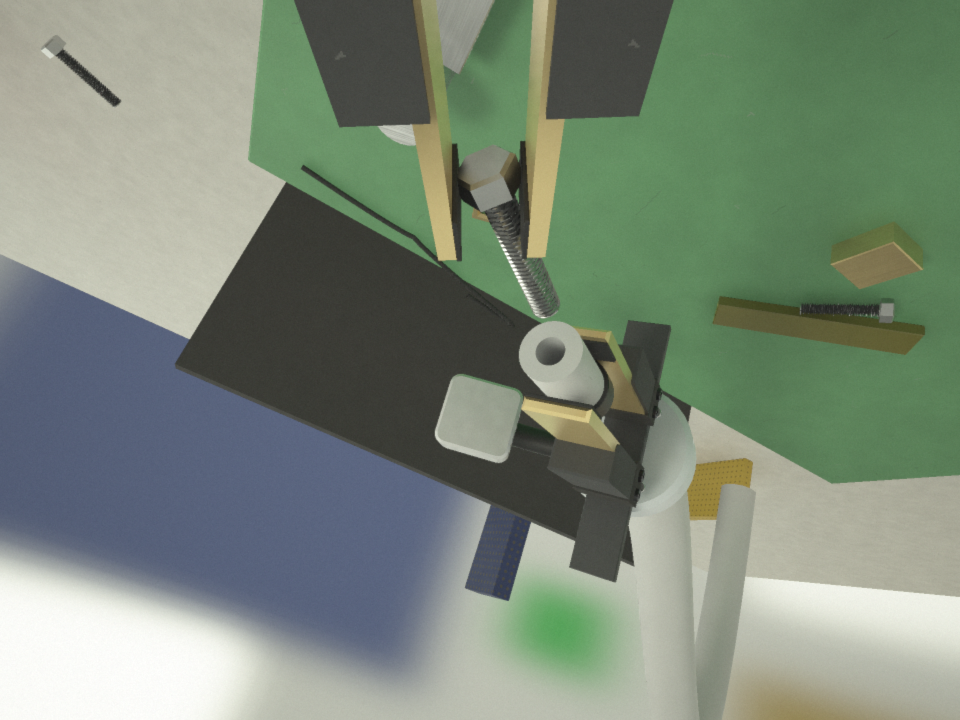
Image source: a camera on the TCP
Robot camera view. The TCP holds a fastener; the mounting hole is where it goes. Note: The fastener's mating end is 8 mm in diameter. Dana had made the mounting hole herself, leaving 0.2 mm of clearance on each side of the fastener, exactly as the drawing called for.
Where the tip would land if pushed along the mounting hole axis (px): (551, 314)
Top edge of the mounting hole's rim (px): (549, 337)

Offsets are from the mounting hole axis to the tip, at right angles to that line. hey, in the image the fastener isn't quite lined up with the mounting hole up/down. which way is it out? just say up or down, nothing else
up

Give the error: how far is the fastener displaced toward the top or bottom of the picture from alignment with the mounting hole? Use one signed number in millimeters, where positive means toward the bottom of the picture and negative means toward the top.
-10.9 mm

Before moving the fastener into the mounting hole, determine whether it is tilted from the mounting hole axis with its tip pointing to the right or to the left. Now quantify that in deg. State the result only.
0.3 deg right

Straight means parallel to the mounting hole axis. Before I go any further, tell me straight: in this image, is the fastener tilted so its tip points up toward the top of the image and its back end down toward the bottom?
No
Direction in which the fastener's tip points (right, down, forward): [0.37, 0.56, 0.74]
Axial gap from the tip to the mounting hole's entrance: 4.5 mm
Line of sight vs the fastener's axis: 43.6 deg
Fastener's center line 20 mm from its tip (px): (523, 256)
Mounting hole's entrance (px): (550, 351)
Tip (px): (546, 307)
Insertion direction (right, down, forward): [0.38, 0.35, 0.86]
